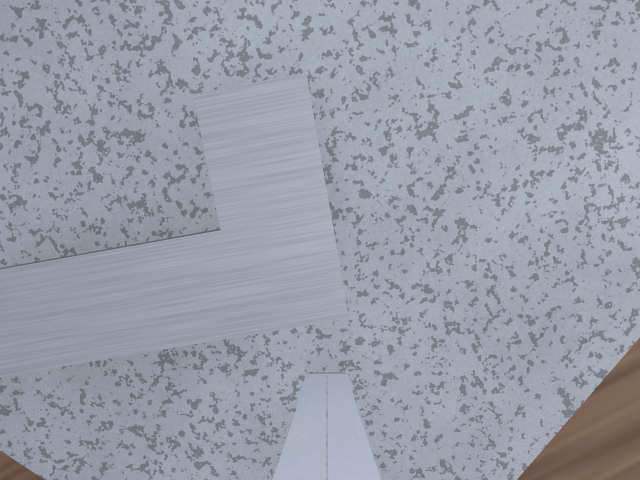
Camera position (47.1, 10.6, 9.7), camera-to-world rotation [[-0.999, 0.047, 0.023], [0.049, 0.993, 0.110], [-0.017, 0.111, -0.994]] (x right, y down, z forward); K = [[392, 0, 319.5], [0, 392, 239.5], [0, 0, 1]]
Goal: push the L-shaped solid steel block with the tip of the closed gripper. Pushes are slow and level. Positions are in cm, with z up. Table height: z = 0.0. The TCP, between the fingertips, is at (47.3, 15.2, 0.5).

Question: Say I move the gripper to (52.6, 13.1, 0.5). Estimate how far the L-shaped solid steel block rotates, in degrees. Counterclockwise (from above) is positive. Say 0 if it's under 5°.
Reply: -17
